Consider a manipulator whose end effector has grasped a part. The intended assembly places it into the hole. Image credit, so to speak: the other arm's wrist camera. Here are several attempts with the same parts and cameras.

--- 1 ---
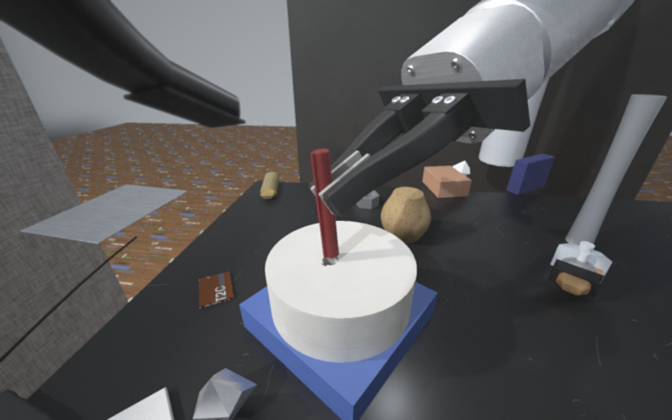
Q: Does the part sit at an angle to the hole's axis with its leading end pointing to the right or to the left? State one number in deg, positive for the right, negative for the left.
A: 4
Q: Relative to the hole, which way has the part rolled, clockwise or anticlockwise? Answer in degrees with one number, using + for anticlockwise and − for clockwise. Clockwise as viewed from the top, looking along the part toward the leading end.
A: -18
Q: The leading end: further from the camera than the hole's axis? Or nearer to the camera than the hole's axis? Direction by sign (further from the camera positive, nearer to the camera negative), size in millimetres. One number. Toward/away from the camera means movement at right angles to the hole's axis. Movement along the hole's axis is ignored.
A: 2
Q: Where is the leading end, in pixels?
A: (332, 254)
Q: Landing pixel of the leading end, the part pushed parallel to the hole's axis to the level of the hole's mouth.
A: (332, 258)

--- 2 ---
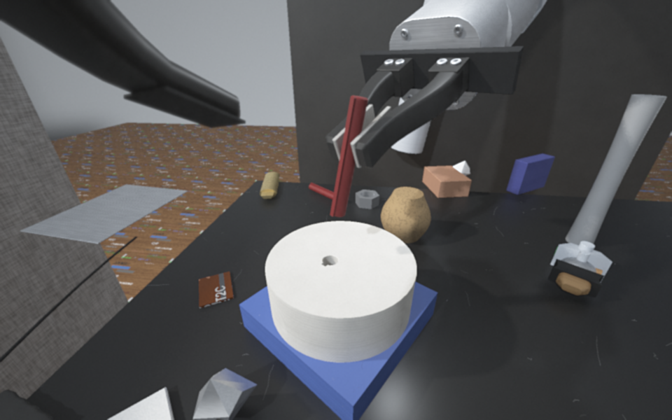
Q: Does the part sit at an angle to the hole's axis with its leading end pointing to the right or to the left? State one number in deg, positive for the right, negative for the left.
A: -10
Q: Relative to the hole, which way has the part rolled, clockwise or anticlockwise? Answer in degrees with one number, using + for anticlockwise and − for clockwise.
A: 0
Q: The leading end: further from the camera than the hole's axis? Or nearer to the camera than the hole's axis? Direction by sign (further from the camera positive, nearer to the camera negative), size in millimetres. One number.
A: 6
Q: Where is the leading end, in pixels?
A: (337, 214)
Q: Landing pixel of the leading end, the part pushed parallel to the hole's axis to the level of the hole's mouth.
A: (337, 254)

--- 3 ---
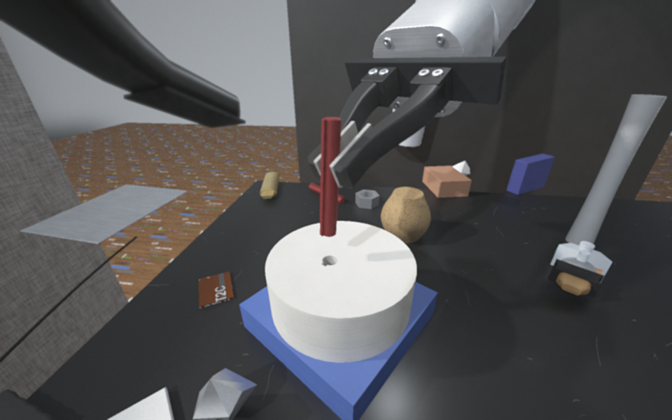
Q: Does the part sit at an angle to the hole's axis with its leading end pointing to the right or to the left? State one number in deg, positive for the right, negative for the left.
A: -3
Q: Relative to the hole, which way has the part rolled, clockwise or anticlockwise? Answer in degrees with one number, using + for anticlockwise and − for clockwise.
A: -14
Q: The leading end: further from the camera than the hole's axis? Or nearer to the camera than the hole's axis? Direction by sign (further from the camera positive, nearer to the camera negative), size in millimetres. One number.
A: 0
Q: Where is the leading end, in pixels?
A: (328, 233)
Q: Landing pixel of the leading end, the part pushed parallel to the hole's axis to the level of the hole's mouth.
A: (329, 260)
